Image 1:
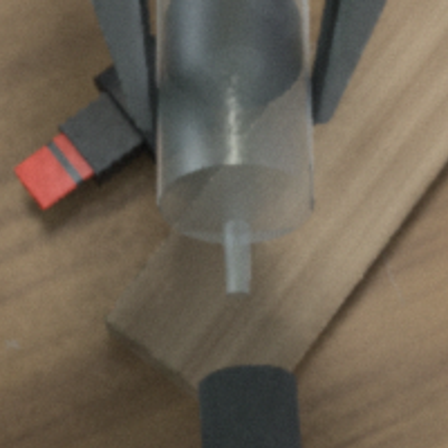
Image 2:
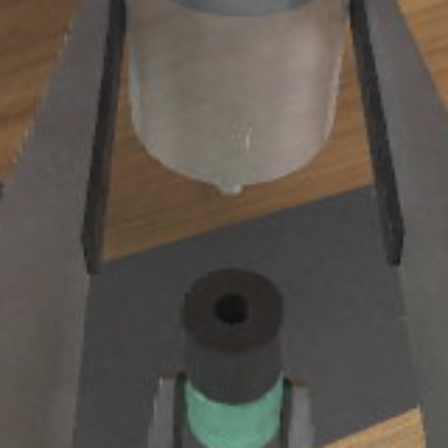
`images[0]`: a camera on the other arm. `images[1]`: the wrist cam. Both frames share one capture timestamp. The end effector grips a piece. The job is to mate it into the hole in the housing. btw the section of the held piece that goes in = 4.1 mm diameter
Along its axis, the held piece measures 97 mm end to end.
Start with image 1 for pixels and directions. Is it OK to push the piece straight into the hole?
Not yet. Swing the piece's back end 2° left and 2° to the far side, pivoting on its tip. Shift the piece 0.5 mm right and 6.8 mm to the near side. Then slide it straight in.
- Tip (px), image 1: x=238, y=296
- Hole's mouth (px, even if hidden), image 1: x=247, y=380
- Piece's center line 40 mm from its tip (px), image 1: x=233, y=28
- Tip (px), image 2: x=229, y=183
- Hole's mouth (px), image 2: x=232, y=308
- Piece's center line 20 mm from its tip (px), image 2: x=234, y=58
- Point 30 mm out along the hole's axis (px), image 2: x=228, y=131
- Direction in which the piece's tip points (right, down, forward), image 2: [-0.04, 0.75, 0.66]
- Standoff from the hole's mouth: 14.6 mm
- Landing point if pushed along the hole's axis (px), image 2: x=231, y=262
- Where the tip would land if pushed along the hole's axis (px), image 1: x=244, y=397
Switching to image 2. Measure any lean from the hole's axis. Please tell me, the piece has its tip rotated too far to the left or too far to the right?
Too far to the left.
